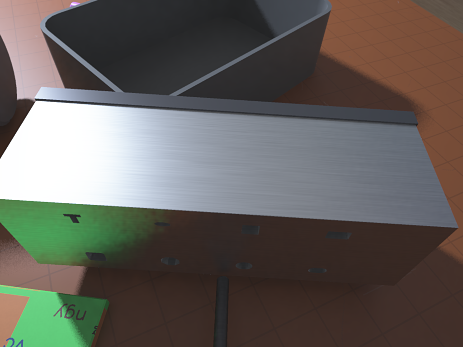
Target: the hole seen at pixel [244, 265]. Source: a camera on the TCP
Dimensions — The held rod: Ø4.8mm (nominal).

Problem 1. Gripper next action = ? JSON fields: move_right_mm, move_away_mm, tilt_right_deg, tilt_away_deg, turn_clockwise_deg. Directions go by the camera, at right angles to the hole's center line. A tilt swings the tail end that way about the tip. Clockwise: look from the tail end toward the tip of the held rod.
{"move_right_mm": 8.0, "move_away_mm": -8.7, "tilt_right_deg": -1, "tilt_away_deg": 4, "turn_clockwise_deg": 0}
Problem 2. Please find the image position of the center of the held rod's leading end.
(223, 277)
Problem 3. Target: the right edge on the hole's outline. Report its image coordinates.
(252, 266)
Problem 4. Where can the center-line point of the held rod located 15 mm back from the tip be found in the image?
(221, 316)
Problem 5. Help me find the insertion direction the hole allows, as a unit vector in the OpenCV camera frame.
[0.05, -0.78, 0.63]
